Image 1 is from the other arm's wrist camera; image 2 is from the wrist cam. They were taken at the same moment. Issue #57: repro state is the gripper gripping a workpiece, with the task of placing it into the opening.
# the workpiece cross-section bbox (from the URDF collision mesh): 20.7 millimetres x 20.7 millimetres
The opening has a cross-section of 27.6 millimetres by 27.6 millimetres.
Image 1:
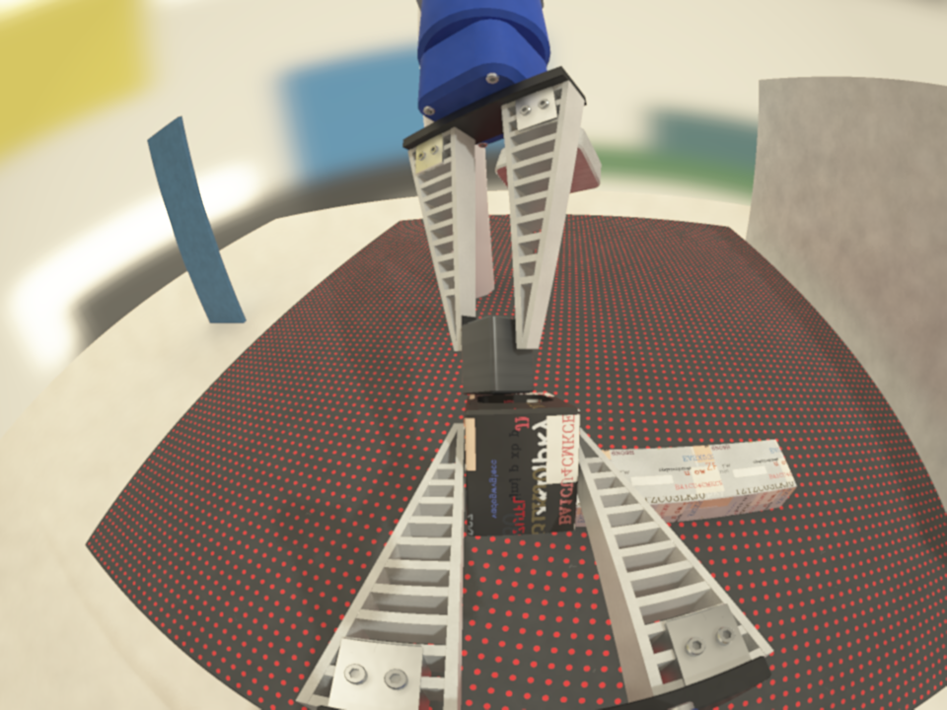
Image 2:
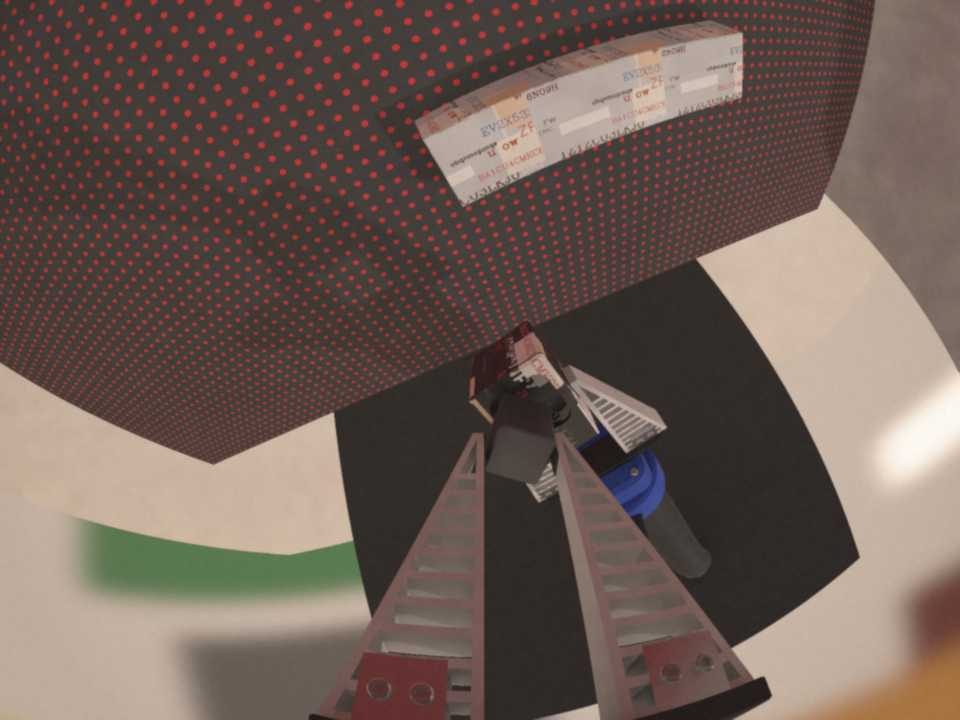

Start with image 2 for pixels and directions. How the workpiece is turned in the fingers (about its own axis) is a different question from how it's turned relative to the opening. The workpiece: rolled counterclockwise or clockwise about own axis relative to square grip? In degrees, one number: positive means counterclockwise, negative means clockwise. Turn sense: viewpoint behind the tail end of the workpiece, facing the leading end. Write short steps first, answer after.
Across its leading end, its midline runs from [497, 413] to [541, 427]
Square in the fingers, that would run from [496, 419] to [543, 421]
So it's rolled about 16° clockwise
=> -16
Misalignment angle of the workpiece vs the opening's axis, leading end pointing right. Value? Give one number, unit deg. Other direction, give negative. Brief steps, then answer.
Leading end at [519, 420]
20 mm back along its center line: [519, 446]
If it were straight, that would be at [524, 450]
The difference has a component of 3.5 px left
At about 2.75 px/mm, that's 3.5 / 2.75 = 1.3 mm
Its tail end leans asin(1.3 / 20) = 4° that way, so its leading end points right
=> 4
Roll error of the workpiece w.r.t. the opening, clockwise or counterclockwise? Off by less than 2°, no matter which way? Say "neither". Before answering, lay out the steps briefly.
Across its leading end, its midline runs from [497, 413] to [541, 427]
Matched to the opening, that would run from [506, 403] to [532, 437]
So it's rolled about 36° counterclockwise
=> Counterclockwise
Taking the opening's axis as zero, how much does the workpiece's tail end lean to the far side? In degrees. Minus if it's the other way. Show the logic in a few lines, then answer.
If it were straight, the workpiece would be seen about 34° from end-on
It's seen about 28° from end-on
Its tail end leans 34 - 28 = 6° to the near side, so its leading end points to the far side
=> -6
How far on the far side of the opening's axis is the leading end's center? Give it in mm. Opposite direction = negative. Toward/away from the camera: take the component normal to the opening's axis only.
2.3
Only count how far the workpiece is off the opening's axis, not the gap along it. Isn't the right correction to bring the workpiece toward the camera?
Yes
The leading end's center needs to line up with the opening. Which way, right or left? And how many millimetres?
Right, 5.3 mm
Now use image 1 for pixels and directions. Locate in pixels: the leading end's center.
[498, 393]
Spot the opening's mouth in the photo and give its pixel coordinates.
[513, 398]
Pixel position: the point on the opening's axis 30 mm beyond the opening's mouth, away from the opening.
[512, 319]
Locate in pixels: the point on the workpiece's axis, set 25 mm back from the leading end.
[496, 328]
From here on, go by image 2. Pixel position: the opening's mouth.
[531, 411]
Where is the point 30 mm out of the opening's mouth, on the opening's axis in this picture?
[540, 457]
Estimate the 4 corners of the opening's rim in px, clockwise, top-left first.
[484, 405], [541, 368], [576, 415], [522, 448]
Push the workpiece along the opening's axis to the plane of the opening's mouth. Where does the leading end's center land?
[519, 418]
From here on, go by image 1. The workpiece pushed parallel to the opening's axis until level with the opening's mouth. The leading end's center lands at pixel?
[498, 398]
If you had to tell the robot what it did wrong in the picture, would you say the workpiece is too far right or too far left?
I'd say it's too far left.
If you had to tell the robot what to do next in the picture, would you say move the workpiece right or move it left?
I'd say move it right.
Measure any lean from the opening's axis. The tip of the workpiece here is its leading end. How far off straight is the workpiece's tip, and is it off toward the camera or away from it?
8°, toward the camera
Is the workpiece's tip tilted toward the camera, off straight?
Yes.
